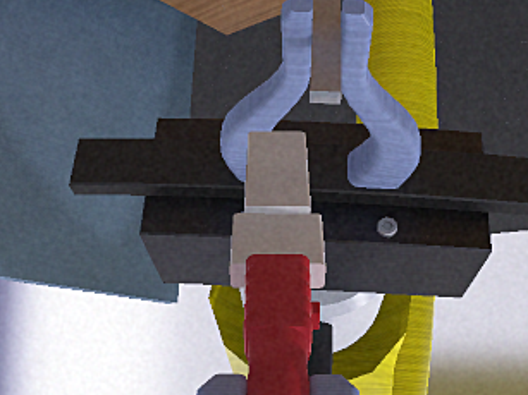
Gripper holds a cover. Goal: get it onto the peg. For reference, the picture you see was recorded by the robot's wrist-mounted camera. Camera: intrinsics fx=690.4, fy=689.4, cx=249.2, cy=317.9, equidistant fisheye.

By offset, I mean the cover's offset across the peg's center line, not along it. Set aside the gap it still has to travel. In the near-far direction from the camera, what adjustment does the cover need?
Move it nearer the camera.
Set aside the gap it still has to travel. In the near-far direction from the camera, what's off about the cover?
It's too far from the camera.
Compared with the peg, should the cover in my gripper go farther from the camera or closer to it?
It should go closer to the camera.
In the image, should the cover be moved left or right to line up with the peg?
Right
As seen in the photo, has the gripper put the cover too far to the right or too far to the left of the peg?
It has put it too far to the left.
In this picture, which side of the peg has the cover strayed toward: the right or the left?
It has strayed toward the left.
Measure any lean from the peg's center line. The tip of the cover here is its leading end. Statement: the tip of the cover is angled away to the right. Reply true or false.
false
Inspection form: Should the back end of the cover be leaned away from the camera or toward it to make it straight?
The back end should be leaned 15° away from the camera.
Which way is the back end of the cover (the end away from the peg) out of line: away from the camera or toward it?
Toward it
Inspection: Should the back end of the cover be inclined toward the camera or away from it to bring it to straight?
The back end should be inclined 15° away from the camera.
